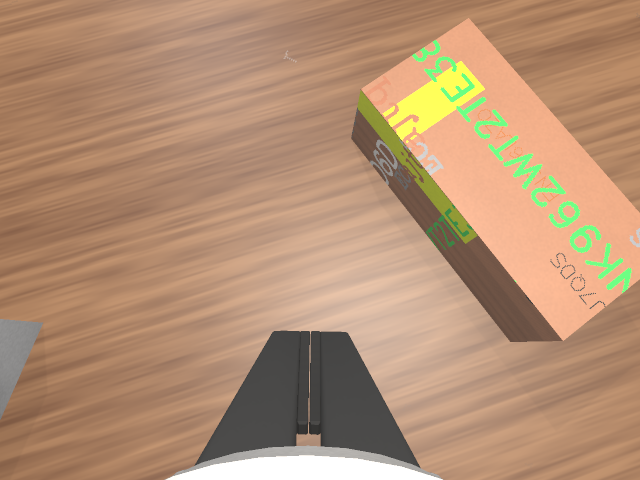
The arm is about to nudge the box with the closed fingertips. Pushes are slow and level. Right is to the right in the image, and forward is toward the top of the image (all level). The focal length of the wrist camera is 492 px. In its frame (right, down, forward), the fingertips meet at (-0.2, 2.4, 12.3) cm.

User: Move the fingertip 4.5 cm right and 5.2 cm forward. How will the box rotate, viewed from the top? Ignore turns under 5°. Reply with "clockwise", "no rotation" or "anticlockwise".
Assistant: clockwise

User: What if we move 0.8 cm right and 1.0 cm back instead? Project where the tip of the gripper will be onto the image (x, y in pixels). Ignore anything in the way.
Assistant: (342, 377)

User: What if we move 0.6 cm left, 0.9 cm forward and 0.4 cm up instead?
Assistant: (287, 300)

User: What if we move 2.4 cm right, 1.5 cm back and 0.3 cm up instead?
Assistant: (408, 399)
